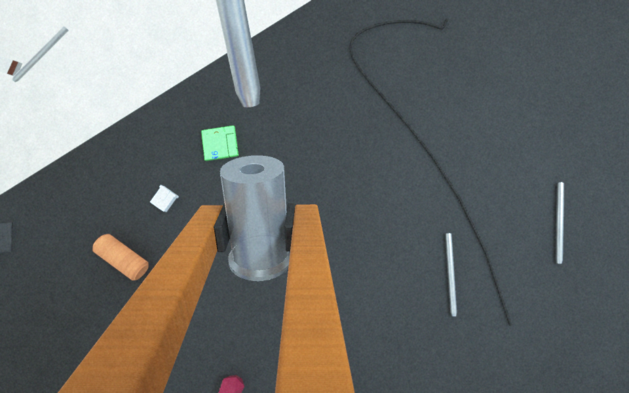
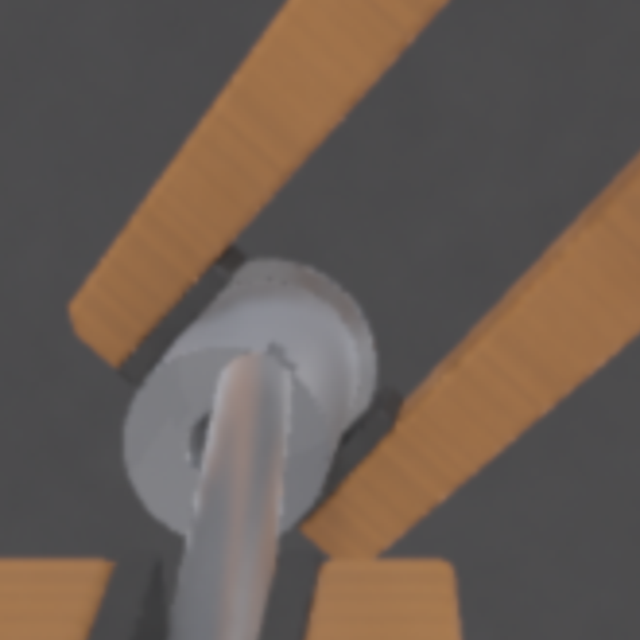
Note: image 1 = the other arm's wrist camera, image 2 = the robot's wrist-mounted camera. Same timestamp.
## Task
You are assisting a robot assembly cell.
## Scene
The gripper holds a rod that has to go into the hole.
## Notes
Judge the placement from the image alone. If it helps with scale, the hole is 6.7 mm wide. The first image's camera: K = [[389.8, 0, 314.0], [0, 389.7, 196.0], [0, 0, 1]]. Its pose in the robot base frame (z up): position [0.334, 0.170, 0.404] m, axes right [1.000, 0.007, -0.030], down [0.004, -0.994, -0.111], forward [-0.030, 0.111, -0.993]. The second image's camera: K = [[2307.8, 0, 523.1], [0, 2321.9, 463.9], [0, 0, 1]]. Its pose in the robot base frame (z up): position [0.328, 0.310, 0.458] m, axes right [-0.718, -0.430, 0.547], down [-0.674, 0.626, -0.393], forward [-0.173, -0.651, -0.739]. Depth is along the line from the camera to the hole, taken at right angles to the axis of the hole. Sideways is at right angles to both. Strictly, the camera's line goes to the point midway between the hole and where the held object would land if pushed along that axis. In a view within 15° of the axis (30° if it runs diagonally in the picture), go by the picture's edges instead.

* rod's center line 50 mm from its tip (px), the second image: [219, 629]

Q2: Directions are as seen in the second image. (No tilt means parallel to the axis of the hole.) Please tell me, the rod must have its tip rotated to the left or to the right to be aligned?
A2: To the right.
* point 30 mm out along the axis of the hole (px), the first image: [240, 57]
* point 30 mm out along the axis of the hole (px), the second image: [168, 554]
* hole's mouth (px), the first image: [252, 168]
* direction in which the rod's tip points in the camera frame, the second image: [-0.07, -0.32, 0.95]

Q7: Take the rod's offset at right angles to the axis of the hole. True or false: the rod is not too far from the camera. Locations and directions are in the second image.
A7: True

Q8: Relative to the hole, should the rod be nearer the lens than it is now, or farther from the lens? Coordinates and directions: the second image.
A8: Farther
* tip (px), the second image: [256, 376]
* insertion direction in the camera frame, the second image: [0.02, -0.27, 0.96]
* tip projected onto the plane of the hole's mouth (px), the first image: [259, 190]

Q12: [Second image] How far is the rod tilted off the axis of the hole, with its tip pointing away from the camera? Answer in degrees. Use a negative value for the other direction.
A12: 0
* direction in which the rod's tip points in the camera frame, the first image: [0.11, 0.85, 0.52]
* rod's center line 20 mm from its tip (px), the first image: [231, 6]
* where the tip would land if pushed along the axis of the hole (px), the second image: [290, 316]
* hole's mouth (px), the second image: [226, 447]
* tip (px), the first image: [250, 104]

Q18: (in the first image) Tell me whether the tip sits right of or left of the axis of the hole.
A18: right

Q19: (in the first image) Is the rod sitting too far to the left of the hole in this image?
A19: No

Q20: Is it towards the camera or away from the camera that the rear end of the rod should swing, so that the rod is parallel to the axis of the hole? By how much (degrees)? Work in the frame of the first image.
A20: 0°
